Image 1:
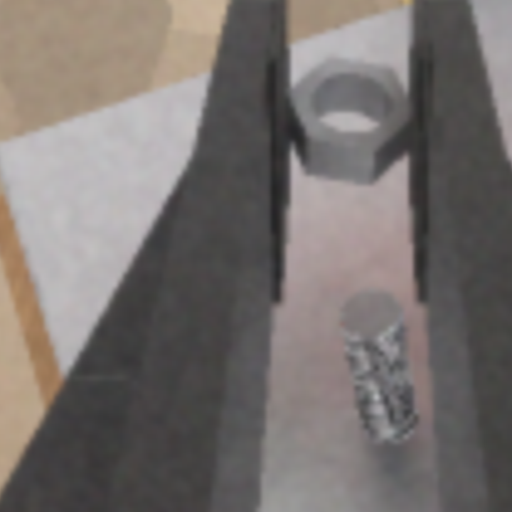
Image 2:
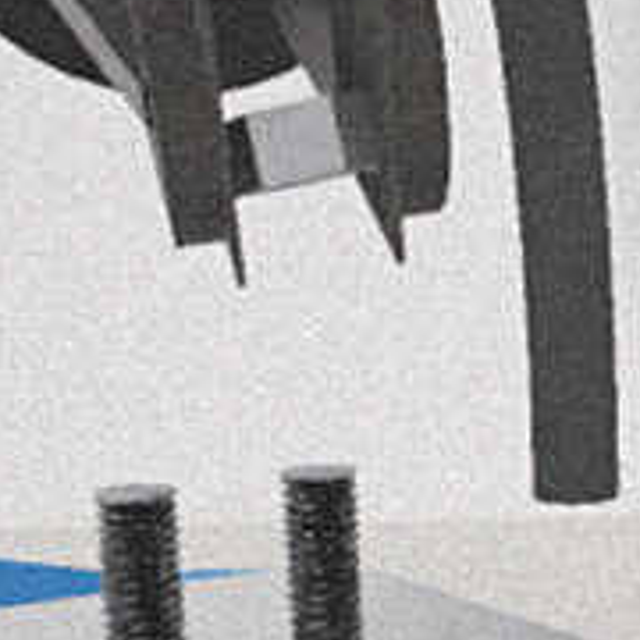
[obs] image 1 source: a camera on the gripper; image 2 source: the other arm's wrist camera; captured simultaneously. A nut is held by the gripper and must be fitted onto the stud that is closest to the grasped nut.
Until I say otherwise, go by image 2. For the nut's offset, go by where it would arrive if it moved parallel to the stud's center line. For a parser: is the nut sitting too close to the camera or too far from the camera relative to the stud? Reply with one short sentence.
It is too close to the camera.
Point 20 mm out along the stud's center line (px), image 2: [304, 191]
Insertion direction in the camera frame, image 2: [0.03, 0.98, 0.19]
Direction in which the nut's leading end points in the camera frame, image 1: [-0.08, 0.65, 0.75]
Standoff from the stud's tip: 20.5 mm
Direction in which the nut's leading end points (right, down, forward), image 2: [0.21, 0.95, 0.21]
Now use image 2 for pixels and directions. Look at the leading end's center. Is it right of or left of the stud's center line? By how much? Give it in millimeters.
0.4 mm right
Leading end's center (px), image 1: [346, 140]
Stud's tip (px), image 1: [370, 312]
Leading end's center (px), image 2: [310, 182]
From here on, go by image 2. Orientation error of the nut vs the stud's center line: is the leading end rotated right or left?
Right
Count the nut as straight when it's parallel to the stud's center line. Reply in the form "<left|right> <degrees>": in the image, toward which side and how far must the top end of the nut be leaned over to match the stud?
right 11
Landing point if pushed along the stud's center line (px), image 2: [324, 476]
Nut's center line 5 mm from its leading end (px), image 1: [351, 103]
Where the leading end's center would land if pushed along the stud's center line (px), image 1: [370, 278]
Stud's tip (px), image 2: [318, 468]
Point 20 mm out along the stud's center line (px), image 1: [347, 179]
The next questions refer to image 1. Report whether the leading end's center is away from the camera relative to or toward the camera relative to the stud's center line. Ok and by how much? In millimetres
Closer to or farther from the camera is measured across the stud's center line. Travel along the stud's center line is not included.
3.9 mm away
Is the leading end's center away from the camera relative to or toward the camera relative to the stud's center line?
Away
